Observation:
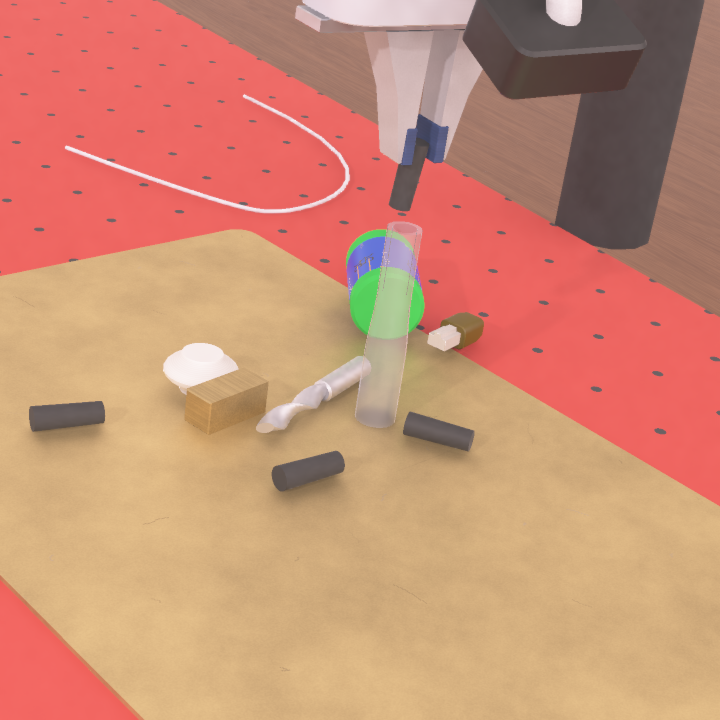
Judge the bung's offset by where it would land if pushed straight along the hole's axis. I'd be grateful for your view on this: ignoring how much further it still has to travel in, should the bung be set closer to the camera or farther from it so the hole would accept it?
closer

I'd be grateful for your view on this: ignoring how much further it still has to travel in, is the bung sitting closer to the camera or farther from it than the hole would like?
farther

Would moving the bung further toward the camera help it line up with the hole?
Yes

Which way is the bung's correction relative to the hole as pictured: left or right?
Right

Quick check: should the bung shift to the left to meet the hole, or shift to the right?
It should shift to the right.

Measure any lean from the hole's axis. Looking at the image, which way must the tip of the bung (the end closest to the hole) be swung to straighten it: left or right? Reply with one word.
right

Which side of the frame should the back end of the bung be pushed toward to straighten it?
Left
